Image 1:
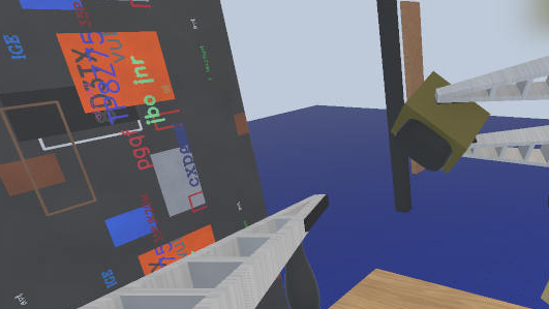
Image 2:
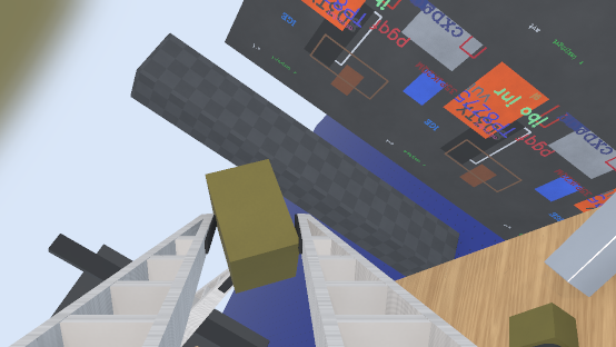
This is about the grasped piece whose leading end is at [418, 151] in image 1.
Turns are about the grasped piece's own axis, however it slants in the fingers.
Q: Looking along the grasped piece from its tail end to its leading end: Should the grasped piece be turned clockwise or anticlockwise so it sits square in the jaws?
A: clockwise
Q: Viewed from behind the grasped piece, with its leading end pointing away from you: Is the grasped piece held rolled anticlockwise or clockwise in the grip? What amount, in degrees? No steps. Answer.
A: 17° anticlockwise
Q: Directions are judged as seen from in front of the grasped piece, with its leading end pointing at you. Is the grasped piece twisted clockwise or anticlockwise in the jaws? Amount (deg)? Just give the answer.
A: 17° clockwise
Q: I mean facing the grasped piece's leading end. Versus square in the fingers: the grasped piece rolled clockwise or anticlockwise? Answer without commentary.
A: clockwise
